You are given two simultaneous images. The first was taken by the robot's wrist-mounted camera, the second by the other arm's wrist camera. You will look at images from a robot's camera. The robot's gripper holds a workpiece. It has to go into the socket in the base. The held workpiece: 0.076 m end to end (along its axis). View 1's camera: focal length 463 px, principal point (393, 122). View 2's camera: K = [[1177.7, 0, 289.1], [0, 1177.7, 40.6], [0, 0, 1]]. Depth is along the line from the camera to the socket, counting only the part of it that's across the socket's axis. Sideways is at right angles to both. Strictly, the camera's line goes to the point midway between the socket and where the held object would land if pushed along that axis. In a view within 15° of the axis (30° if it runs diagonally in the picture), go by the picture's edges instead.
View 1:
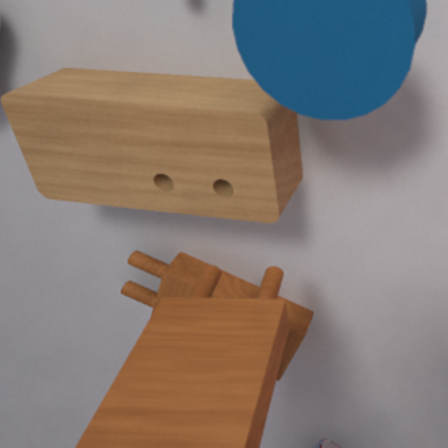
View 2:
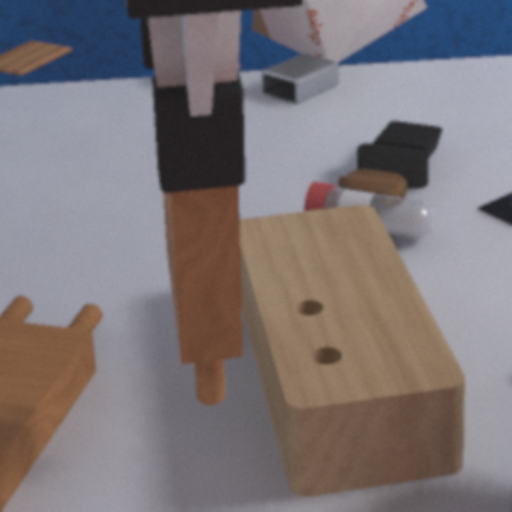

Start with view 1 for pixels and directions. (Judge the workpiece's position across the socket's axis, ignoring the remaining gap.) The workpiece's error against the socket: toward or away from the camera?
Away
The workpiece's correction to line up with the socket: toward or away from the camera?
Toward
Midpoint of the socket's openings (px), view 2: (318, 330)
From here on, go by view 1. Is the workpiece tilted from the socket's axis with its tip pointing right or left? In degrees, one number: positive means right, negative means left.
-7
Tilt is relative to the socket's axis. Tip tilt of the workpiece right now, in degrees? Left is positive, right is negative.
+7°
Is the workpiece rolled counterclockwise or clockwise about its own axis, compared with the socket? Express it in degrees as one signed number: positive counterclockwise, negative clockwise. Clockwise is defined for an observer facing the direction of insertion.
-1
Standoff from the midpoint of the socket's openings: 6.0 mm
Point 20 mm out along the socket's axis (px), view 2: (315, 252)
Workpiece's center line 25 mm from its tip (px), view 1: (216, 340)
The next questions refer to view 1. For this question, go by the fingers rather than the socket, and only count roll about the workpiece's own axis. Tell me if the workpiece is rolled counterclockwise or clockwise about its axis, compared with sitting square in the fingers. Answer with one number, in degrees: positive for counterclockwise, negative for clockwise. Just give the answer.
0
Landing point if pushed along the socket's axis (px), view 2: (207, 387)
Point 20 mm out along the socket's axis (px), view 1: (152, 228)
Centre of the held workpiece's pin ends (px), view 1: (243, 271)
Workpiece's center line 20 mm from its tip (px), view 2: (202, 286)
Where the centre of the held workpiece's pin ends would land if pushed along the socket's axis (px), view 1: (252, 257)
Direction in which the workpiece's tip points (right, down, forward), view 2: [0.00, 0.89, 0.46]
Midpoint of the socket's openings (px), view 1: (193, 185)
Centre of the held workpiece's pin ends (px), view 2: (205, 362)
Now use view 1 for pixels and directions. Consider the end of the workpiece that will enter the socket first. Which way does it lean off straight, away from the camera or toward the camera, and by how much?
Away from the camera, 5°
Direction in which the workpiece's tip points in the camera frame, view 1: [0.01, -0.45, 0.89]
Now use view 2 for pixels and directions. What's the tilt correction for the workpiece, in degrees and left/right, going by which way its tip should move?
2° right
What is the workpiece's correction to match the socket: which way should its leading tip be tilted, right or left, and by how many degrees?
Right, 2 degrees
